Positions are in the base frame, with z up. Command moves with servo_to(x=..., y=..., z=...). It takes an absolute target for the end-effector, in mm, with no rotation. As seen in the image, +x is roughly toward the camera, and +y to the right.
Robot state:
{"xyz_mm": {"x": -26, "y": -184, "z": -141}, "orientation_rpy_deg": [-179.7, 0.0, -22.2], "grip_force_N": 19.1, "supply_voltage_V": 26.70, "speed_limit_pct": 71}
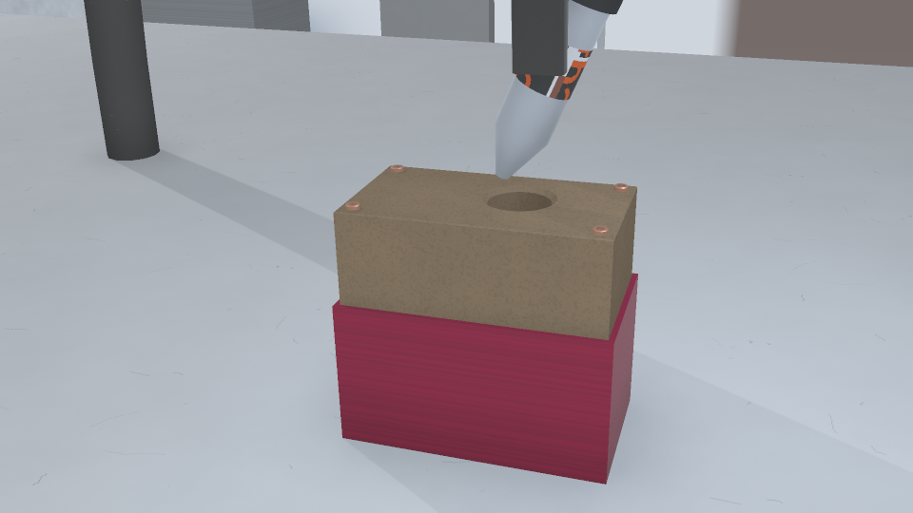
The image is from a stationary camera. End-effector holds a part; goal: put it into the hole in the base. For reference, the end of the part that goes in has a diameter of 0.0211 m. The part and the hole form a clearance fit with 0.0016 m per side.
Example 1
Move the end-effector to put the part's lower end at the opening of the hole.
servo_to(x=-23, y=-178, z=-149)
